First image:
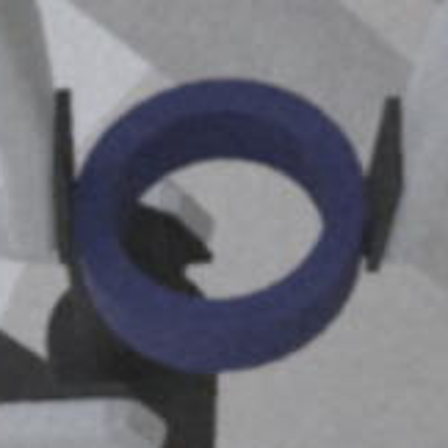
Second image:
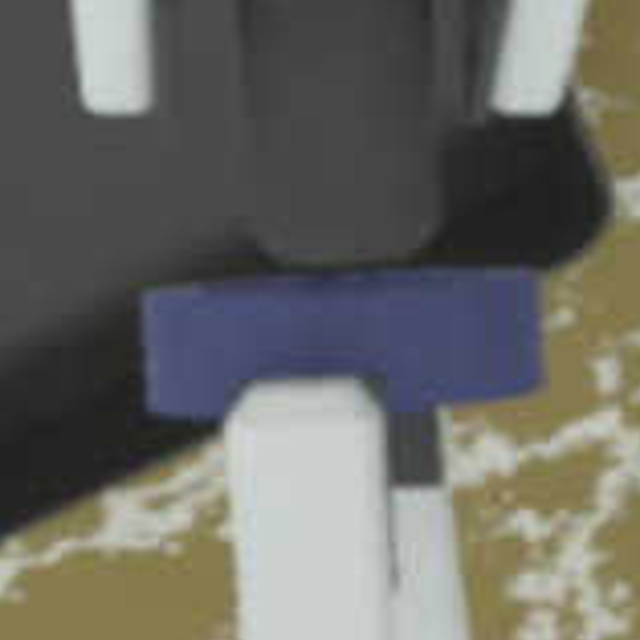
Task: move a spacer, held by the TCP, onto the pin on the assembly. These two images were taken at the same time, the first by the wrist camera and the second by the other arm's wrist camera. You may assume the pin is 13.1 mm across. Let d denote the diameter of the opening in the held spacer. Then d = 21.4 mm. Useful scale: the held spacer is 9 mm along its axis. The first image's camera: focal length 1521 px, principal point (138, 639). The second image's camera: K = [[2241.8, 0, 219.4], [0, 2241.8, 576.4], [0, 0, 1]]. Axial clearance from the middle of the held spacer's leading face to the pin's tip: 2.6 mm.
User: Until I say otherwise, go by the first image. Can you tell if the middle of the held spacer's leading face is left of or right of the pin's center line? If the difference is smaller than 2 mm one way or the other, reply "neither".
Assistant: right

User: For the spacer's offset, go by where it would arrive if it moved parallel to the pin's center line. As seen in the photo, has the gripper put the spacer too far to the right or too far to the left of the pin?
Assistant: It has put it too far to the right.

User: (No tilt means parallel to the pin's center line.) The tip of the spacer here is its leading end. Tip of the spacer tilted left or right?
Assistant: Right

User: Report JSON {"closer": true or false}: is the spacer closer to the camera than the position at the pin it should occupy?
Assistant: {"closer": true}

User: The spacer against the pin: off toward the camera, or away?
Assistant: toward the camera
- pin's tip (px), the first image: (124, 243)
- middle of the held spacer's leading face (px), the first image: (222, 248)
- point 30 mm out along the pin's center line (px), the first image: (109, 58)
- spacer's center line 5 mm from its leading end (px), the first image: (219, 222)
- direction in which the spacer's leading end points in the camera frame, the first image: [0.10, 0.29, 0.95]
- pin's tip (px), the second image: (348, 258)
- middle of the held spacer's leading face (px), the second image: (341, 280)
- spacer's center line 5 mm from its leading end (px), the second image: (344, 348)
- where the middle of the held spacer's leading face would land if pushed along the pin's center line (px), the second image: (339, 245)
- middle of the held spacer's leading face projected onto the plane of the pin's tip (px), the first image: (221, 261)
